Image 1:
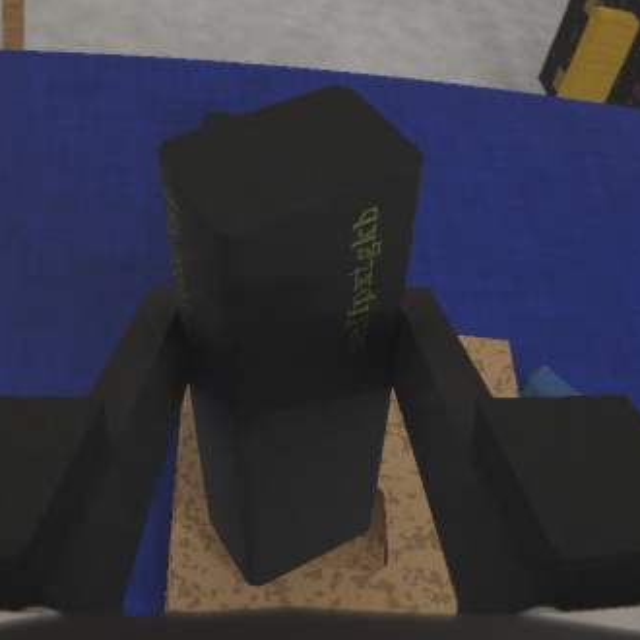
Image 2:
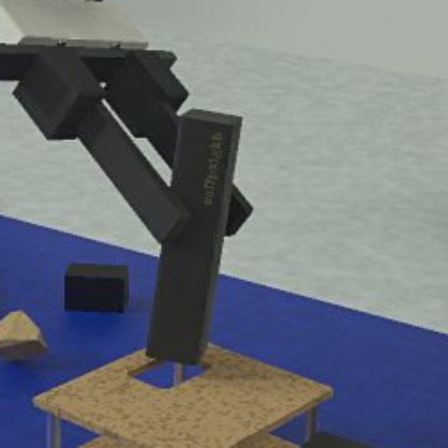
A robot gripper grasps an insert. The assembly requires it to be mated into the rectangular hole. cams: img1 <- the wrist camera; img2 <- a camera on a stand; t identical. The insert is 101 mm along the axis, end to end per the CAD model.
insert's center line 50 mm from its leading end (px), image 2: [194, 236]
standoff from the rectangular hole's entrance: 5.2 mm
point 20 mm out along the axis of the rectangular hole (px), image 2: [171, 325]
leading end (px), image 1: [290, 520]
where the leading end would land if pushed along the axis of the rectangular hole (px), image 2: [176, 362]
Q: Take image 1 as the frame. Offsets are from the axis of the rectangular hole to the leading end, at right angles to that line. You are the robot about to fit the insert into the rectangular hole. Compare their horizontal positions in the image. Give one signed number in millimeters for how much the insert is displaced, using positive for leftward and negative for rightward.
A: +5.9 mm
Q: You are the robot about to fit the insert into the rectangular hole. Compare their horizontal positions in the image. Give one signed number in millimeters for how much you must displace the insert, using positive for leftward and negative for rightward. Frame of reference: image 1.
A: -5.9 mm
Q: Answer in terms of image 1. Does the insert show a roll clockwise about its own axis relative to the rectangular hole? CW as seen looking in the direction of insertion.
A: no
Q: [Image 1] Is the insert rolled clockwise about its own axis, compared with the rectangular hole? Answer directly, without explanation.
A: no
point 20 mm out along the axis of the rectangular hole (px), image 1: [336, 478]
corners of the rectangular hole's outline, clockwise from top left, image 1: [248, 472], [383, 483], [389, 572], [245, 562]
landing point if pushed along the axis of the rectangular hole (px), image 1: [286, 530]
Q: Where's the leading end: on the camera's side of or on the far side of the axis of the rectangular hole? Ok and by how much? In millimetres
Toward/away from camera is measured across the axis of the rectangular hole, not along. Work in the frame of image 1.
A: camera's side, 5.1 mm
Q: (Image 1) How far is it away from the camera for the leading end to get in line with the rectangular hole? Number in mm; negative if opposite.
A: 5.1
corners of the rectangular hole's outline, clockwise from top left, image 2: [123, 374], [174, 350], [216, 365], [165, 390]
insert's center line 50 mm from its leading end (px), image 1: [290, 383]
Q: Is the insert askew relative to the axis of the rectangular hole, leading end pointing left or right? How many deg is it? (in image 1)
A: right, 9°
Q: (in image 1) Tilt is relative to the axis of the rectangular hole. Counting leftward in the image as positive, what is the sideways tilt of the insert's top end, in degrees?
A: 9°
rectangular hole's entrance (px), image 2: [170, 370]
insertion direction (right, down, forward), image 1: [-0.17, 0.66, 0.74]
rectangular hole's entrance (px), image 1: [317, 522]
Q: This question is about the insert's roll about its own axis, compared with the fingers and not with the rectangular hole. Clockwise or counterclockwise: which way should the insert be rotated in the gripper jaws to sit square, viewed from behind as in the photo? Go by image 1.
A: Clockwise
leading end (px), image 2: [176, 351]
